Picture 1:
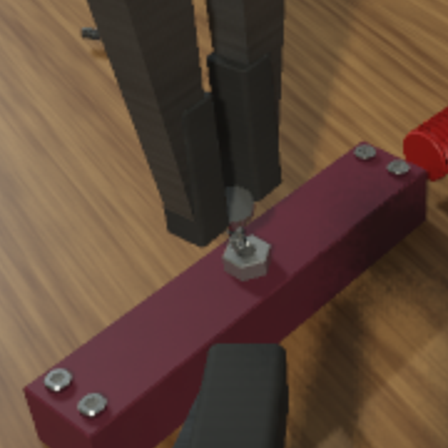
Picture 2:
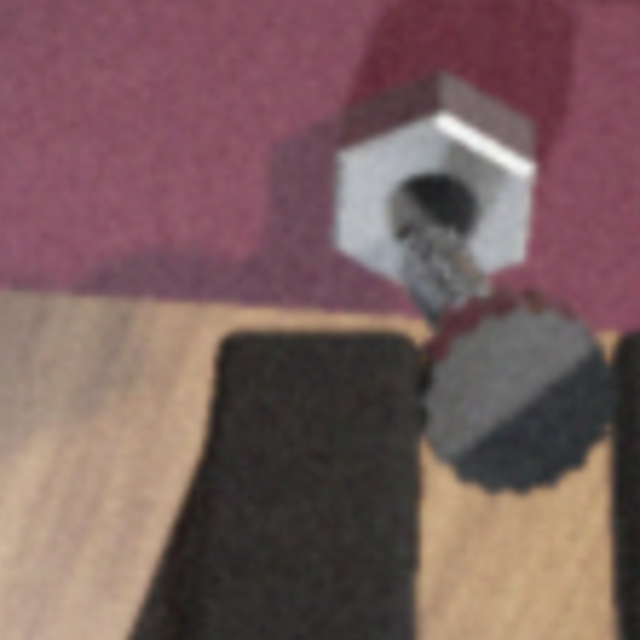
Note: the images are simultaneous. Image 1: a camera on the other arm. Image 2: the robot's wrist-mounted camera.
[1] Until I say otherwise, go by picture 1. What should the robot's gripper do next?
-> Tilt the grasped workpiece's back end 21 degrees further from the camera, pivoting on its tip. Move the grasped workpiece 1.8 mm to the right and 1.8 mm nearer to the camera. Then slide it straight in.
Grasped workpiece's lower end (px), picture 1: (238, 243)
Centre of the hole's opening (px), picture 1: (246, 250)
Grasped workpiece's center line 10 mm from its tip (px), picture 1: (235, 223)
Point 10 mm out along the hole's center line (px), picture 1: (242, 217)
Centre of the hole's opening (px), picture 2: (431, 212)
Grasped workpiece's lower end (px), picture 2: (431, 260)
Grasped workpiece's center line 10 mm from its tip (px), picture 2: (477, 333)
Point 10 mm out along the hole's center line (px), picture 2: (426, 330)
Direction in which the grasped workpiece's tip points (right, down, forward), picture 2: [-0.25, -0.26, 0.93]
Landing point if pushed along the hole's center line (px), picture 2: (431, 251)
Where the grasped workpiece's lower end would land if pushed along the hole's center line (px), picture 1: (238, 246)
